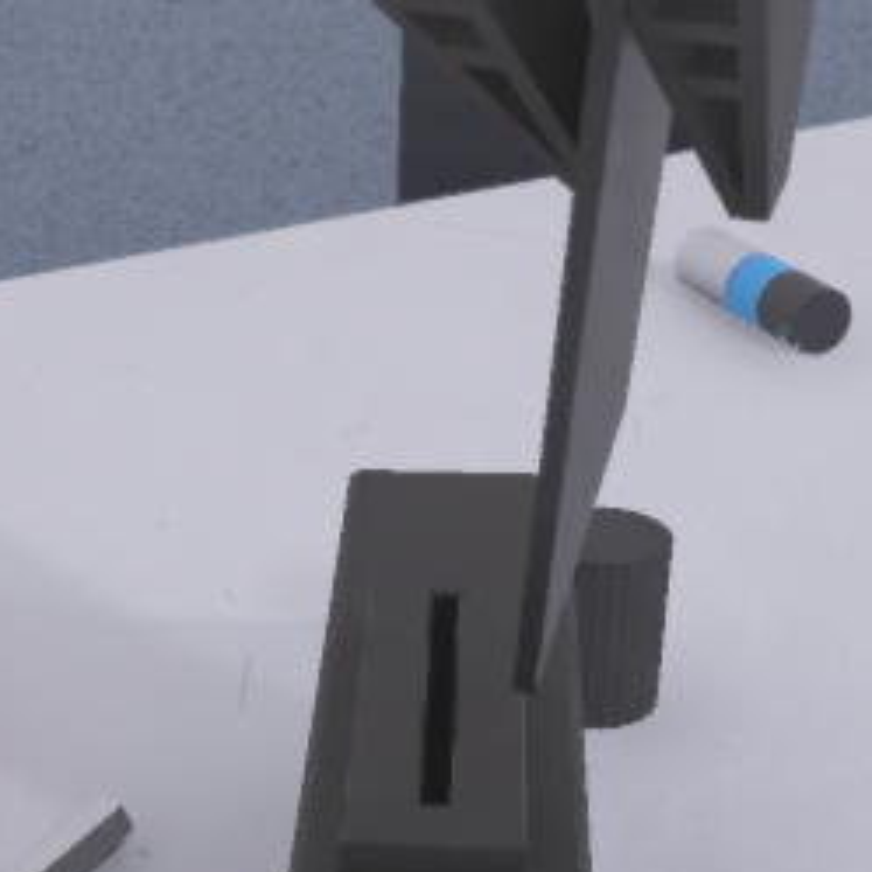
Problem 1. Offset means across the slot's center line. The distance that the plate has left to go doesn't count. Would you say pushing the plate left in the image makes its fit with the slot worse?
No

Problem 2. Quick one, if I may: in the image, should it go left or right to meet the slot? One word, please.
left

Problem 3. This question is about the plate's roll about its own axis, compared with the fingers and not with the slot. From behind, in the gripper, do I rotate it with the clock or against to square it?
with

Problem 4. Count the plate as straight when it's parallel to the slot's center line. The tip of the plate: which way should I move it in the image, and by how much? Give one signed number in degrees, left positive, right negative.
-2°

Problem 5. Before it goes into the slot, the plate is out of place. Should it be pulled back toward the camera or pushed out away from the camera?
Pulled back

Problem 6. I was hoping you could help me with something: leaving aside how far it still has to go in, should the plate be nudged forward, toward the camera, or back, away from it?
forward

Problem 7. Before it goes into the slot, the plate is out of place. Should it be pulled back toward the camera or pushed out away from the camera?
Pulled back

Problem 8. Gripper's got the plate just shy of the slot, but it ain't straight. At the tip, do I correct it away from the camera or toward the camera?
Toward

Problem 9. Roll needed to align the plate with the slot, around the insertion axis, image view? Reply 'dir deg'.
ccw 12

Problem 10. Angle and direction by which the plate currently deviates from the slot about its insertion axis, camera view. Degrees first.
12° clockwise
